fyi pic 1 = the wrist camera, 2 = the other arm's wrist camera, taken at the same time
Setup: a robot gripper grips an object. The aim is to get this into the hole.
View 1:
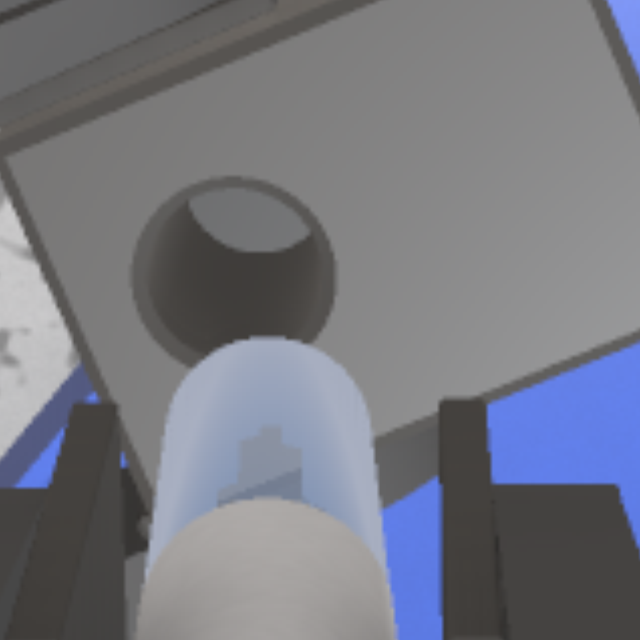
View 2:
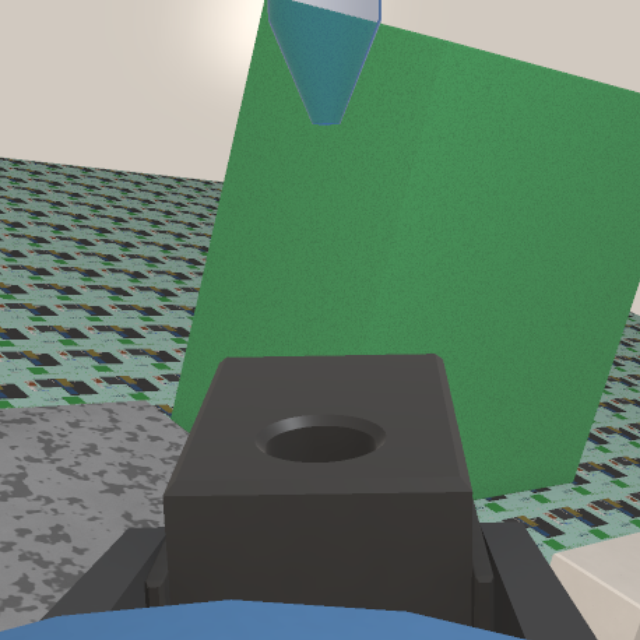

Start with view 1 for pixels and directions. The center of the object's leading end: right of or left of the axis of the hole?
right

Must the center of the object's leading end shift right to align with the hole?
no

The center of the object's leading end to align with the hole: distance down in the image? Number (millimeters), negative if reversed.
0.1

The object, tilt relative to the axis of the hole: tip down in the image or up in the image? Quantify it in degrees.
0°

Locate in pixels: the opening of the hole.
x=233, y=277

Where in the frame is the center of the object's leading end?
x=268, y=393

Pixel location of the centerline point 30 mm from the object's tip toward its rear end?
x=266, y=592

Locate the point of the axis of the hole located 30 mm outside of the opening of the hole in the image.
x=198, y=416

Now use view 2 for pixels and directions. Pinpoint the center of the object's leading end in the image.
x=326, y=124

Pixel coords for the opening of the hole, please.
x=320, y=437

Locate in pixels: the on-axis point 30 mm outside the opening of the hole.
x=309, y=72

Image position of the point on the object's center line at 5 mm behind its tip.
x=325, y=59

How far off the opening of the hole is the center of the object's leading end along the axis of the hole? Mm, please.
25.8 mm

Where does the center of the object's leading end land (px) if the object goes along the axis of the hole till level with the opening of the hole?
x=334, y=425

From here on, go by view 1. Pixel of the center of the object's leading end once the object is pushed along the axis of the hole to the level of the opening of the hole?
x=288, y=276
